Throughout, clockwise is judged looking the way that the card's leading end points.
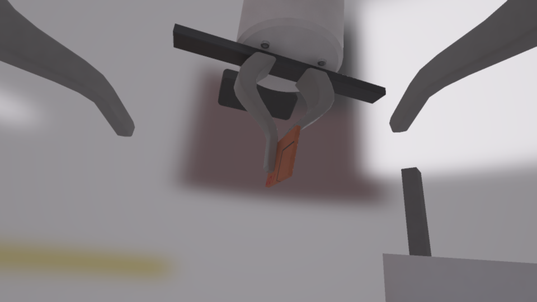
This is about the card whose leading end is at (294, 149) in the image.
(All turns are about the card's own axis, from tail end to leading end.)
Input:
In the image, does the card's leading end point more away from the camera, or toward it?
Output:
Toward
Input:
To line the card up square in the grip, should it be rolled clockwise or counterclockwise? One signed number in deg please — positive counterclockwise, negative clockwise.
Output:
-6
